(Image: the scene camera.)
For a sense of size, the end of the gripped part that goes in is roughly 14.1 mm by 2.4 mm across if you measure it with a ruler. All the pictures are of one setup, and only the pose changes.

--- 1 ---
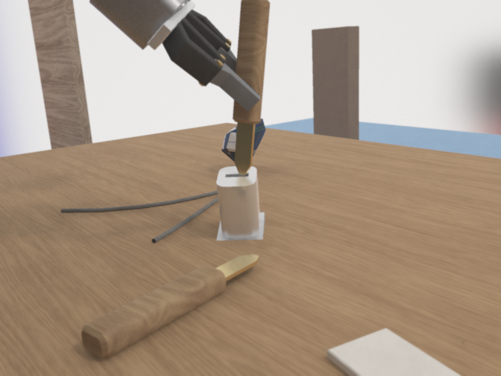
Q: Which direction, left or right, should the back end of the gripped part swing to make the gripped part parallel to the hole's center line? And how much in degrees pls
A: left, 9 deg
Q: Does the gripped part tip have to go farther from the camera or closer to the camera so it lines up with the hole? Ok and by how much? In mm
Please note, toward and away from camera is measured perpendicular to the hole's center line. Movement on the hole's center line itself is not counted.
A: farther, 1 mm
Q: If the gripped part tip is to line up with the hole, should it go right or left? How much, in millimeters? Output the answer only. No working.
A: left, 4 mm
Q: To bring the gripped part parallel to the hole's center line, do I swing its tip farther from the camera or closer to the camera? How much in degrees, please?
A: farther, 16 deg

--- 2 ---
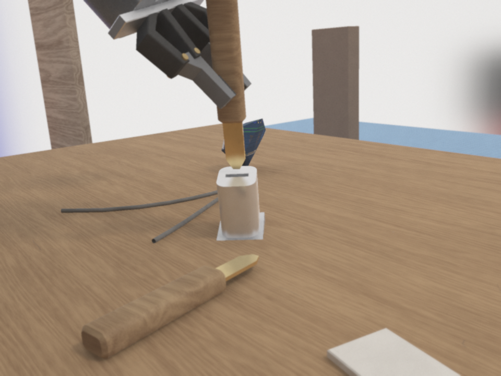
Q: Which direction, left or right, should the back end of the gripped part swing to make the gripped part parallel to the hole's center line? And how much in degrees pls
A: 0 deg
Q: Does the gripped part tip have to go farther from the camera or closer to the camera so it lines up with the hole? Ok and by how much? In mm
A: closer, 5 mm
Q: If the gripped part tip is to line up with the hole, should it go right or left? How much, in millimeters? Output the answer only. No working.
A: 0 mm
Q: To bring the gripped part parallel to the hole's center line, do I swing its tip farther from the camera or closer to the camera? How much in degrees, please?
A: 0 deg

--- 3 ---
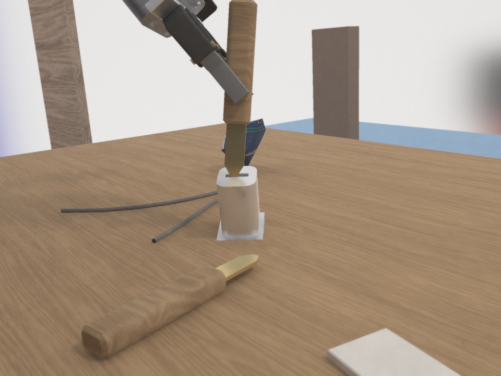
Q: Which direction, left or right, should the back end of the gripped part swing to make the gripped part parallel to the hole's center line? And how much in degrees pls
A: left, 8 deg
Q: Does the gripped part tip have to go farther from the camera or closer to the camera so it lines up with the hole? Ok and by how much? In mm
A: farther, 2 mm
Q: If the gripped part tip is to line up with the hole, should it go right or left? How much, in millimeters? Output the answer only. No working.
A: right, 2 mm
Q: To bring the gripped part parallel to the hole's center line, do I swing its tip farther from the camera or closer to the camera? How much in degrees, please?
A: farther, 19 deg

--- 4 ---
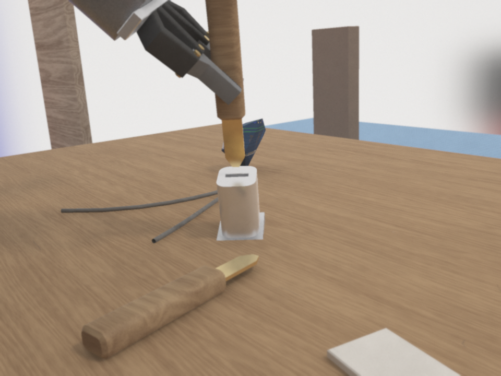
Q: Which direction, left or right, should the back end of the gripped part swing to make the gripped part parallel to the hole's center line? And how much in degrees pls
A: 0 deg
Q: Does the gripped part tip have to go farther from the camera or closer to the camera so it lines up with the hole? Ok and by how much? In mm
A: 0 mm
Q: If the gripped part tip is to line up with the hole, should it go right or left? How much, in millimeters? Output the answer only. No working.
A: 0 mm
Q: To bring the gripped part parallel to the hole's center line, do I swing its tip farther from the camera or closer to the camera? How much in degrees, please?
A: 0 deg

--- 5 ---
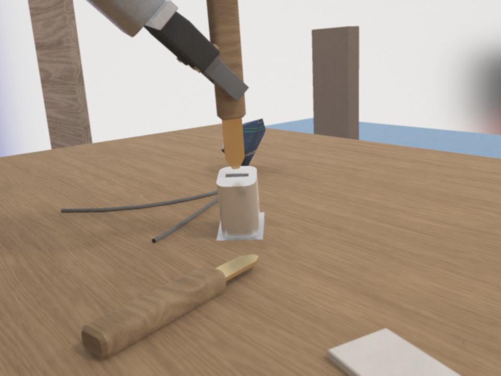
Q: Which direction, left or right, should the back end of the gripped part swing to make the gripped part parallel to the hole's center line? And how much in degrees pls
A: 0 deg
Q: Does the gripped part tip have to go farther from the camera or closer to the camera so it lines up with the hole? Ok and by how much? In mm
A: farther, 2 mm
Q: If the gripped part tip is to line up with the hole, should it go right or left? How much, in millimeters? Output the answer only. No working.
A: 0 mm
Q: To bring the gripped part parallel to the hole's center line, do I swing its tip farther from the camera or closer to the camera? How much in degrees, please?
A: farther, 6 deg

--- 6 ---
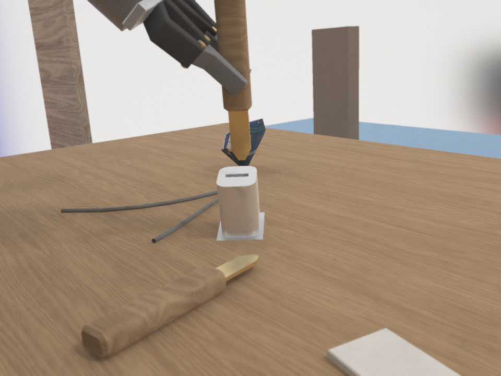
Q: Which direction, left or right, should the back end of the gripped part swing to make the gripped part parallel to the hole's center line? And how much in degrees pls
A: 0 deg
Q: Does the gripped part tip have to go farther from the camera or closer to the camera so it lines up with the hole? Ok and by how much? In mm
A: closer, 2 mm
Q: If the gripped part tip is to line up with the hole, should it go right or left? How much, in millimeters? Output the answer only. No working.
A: left, 5 mm
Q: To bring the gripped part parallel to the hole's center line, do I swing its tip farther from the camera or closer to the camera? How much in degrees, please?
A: farther, 3 deg

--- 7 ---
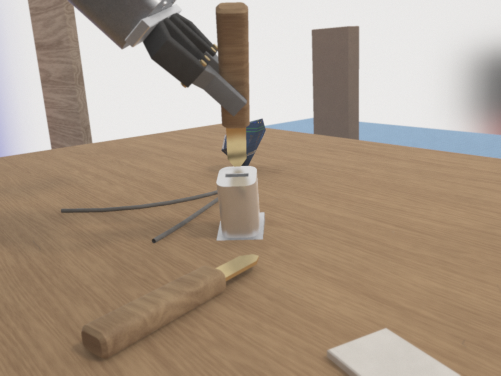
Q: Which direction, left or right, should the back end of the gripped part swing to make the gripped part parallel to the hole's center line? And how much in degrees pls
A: left, 2 deg
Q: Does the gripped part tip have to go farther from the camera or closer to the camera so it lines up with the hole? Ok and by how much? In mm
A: closer, 12 mm
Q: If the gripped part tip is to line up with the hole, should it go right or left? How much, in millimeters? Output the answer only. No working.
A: left, 1 mm
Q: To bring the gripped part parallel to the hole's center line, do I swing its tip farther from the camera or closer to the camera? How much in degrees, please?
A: closer, 14 deg
